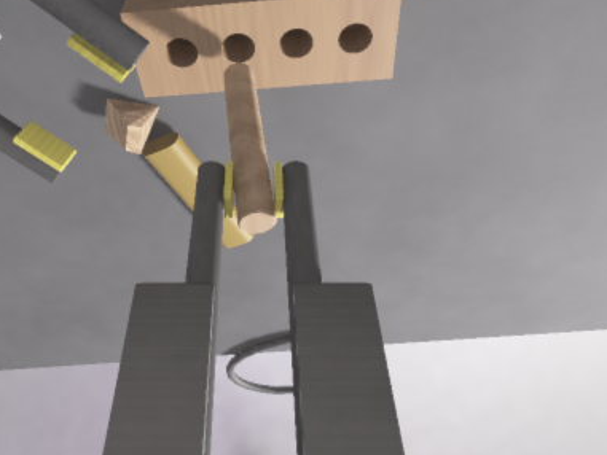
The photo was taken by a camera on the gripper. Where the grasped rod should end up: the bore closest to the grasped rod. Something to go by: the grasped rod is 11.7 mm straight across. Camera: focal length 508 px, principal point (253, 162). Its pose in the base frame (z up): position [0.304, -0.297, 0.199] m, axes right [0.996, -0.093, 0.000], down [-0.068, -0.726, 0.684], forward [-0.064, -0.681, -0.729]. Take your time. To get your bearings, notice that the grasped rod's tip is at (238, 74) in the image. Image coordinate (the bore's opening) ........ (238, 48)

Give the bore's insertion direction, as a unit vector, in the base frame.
[0.00, 0.00, -1.00]

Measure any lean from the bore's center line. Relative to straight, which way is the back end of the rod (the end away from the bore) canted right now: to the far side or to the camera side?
Far side

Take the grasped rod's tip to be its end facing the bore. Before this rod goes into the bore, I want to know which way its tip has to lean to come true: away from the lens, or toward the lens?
Away from the lens

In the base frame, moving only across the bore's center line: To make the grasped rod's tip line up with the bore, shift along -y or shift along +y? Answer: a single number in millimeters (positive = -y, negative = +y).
-6.7

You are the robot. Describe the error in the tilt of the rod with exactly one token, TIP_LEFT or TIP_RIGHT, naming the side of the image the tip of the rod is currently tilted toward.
TIP_LEFT

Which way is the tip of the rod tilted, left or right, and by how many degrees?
Left, 6 degrees

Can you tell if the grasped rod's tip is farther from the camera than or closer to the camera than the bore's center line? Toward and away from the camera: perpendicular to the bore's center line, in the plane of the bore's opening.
farther

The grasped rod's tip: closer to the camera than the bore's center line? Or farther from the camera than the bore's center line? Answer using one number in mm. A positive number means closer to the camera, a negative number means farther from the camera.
-6.7

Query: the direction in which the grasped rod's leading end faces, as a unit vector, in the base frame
[-0.09, 0.08, -0.99]
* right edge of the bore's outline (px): (255, 49)
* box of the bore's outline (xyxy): [221, 33, 255, 62]
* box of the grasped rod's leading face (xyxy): [225, 63, 251, 84]
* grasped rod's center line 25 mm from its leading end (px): (243, 117)
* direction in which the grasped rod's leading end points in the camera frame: [-0.10, -0.73, 0.67]
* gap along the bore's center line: 7.9 mm
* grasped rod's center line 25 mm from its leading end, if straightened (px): (236, 113)
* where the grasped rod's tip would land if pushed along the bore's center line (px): (238, 63)
